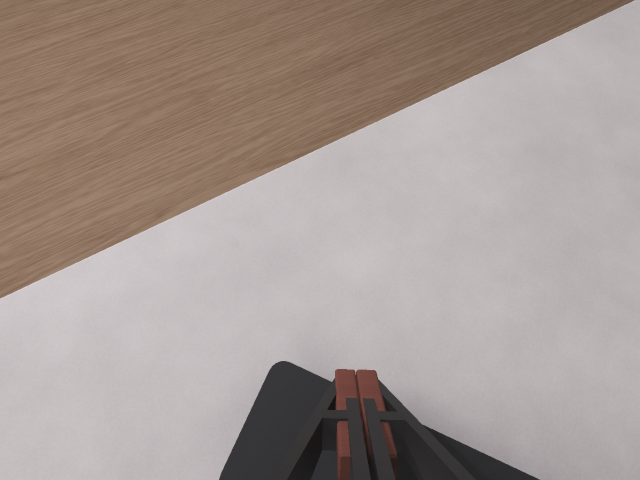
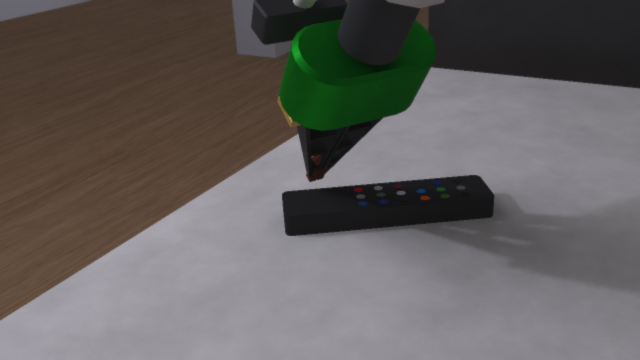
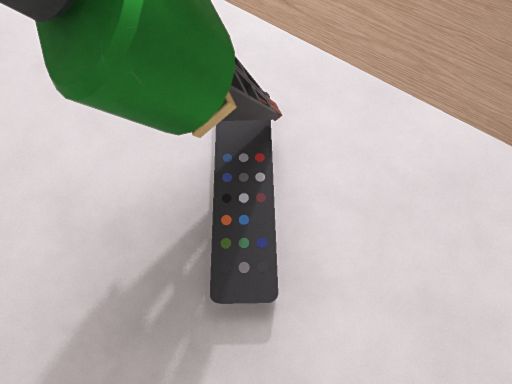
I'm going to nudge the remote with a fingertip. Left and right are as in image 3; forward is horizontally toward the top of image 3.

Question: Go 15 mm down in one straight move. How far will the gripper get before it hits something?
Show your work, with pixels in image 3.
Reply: Path of the gripper's tip: (275, 112) to (274, 123)
Height above the table: 26 mm to 11 mm
After 8 mm, a finger hits the remote at (270, 119).
Answer: About 8 mm
